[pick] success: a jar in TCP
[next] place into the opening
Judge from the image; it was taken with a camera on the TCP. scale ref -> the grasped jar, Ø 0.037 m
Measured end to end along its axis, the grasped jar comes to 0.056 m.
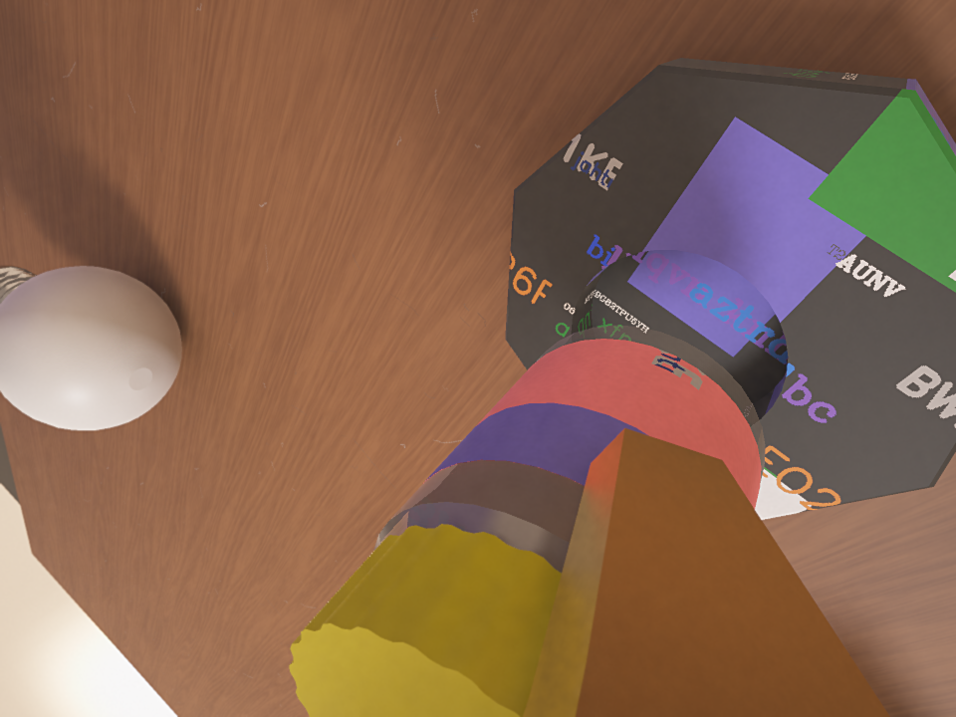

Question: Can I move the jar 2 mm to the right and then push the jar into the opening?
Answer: Not yet. That move goes the wrong way. Swing the jar's tail end 2 degrees to the left, pivoting on its leading end. Shift the jar 2 mm to the left. Then guide it straight in.
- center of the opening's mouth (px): [669, 352]
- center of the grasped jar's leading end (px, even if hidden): [636, 428]
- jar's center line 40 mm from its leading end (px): [525, 631]
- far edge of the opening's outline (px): [624, 420]
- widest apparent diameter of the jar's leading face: 221 px
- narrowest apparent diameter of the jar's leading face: 169 px
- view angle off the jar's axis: 38 degrees
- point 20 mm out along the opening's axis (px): [630, 407]
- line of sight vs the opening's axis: 32 degrees
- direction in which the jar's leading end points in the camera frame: [0.49, -0.45, 0.74]
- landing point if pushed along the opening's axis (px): [679, 361]
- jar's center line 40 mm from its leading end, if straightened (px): [508, 627]
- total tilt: 3 degrees
